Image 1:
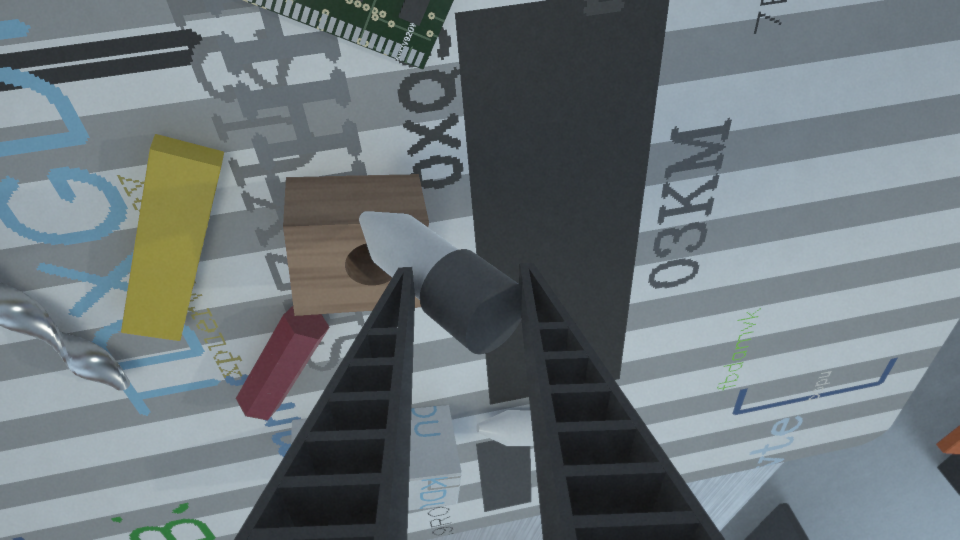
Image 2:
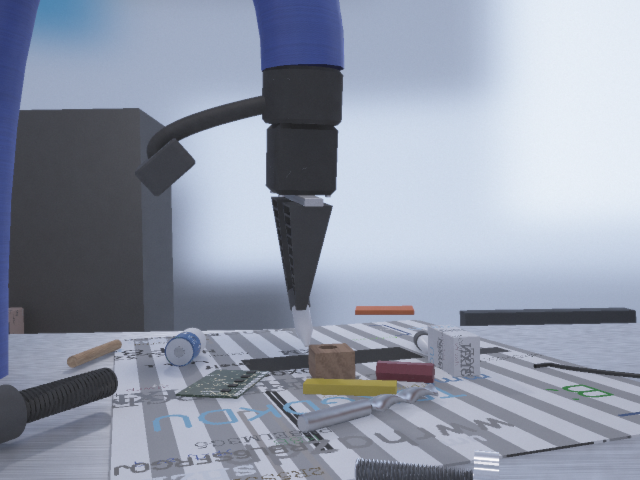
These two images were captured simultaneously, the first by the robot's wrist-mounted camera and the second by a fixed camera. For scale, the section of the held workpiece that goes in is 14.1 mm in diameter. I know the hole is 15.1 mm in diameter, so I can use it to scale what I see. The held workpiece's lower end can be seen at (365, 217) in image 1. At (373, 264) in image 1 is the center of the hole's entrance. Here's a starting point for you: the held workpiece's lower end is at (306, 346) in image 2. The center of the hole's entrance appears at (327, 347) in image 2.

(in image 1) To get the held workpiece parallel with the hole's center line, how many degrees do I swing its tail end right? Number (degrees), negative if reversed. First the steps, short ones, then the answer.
Tip at (365, 217)
30 mm back along its center line: (441, 276)
If it were straight, that would be at (373, 301)
The difference has a component of 70.8 px right
At about 4.66 px/mm, that's 70.8 / 4.66 = 15.2 mm
Its tail end leans asin(15.2 / 30) = 30° that way, so its tip points left
=> -30
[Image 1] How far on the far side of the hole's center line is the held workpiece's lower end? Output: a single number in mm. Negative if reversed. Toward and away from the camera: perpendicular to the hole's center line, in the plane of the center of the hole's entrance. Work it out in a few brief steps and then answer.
Image 1: tip at (365, 217), hole at (373, 264)
Image 2: tip at (306, 346), hole at (327, 347)
Let g be the gap along the axis, d the offset away from image 1's camera, and s the offset to the right in image 1
s ≈ -1.0 mm
In image 1 it looks -11.7 mm out along the axis: 0.65 g + 0.76 d = -11.7
In image 2 it looks 1.2 mm out along the axis: 0.98 g + 0.04 d + 0.18 s = 1.2
Solving: g = 2.1 mm, d = -17.2 mm
=> -17.2
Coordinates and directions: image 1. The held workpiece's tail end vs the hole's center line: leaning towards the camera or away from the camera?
Towards
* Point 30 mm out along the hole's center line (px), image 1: (382, 347)
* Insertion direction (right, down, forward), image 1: [-0.19, -0.65, 0.73]
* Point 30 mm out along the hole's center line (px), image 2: (327, 309)
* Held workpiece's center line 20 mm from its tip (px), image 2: (302, 322)
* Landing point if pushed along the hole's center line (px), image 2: (307, 348)
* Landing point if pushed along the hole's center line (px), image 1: (364, 212)
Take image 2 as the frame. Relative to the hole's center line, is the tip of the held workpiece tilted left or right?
Right
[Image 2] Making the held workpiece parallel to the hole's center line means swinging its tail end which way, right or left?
Right
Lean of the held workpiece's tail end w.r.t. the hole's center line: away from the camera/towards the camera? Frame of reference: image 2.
Away
